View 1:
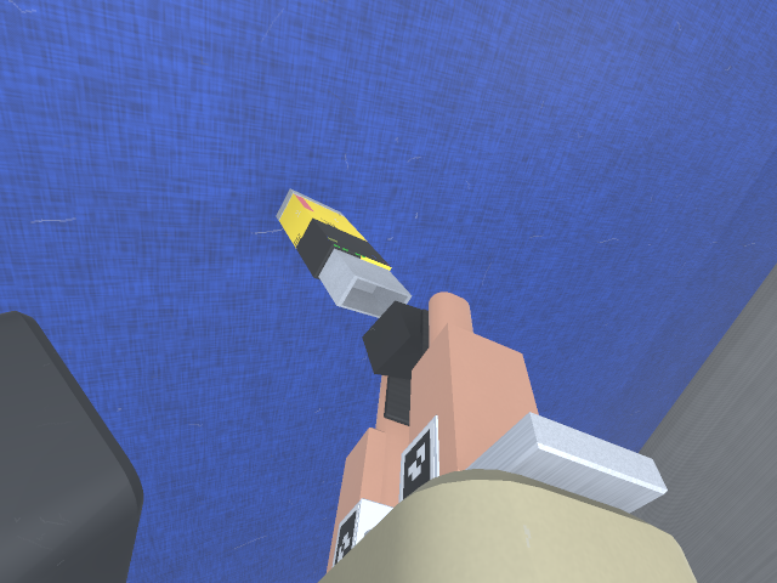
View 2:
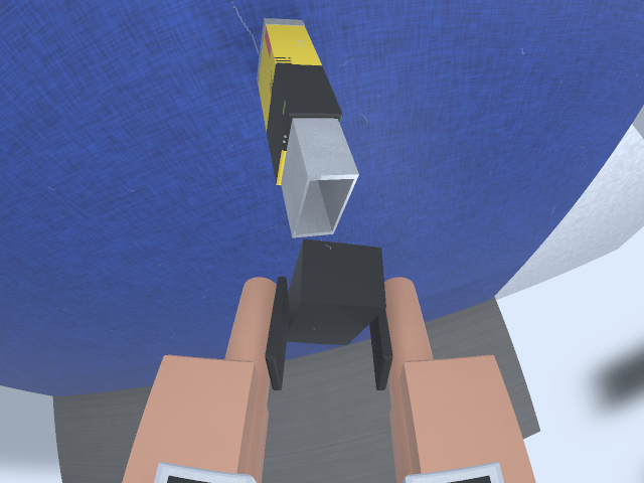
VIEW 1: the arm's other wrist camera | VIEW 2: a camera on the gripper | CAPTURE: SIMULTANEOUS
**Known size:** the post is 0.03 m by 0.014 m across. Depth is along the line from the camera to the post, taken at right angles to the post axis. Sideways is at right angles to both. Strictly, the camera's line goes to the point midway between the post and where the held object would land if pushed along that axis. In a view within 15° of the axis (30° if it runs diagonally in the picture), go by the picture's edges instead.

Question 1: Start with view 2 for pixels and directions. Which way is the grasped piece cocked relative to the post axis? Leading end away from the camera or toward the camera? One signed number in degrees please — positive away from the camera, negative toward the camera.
5

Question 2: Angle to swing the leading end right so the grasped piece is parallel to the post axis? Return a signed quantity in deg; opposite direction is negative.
-13

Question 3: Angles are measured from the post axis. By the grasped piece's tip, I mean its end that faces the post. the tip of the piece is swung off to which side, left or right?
right

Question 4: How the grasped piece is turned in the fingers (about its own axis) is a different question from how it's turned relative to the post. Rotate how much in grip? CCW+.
+12°

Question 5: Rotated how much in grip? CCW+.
-12°

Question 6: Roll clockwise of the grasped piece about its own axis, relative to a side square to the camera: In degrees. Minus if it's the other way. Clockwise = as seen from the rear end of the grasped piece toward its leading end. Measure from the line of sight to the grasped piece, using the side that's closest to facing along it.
12

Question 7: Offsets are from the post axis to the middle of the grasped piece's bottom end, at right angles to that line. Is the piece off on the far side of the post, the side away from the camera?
Yes

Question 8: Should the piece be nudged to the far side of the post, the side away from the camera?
No

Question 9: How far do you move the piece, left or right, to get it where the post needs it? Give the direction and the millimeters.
3.3 mm right

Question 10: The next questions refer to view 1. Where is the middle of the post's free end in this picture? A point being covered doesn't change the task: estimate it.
(376, 300)

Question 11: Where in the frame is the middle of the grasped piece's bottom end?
(413, 328)

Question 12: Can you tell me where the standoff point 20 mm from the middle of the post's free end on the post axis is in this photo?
(398, 329)

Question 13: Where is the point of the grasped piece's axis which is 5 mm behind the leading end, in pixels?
(418, 338)

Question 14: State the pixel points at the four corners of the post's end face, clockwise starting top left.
(354, 275), (412, 295), (394, 322), (336, 305)

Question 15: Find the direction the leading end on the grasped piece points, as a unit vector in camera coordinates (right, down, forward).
[-0.31, -0.69, 0.66]

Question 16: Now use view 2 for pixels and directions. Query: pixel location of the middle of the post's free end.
(322, 209)

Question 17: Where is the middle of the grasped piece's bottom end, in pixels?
(328, 273)

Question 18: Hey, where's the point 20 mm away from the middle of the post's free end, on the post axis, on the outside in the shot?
(339, 270)

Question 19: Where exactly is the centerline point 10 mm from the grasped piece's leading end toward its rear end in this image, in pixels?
(328, 305)

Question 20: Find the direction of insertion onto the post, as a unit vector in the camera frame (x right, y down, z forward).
[-0.23, -0.86, 0.46]

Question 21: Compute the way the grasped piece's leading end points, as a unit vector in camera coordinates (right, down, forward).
[0.00, -0.85, 0.52]

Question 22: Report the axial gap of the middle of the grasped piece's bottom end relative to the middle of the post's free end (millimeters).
16.0

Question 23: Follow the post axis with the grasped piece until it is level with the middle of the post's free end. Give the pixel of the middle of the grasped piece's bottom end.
(316, 228)

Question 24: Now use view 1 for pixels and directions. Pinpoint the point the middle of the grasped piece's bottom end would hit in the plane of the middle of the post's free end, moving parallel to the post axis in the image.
(395, 306)

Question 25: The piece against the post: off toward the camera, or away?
away
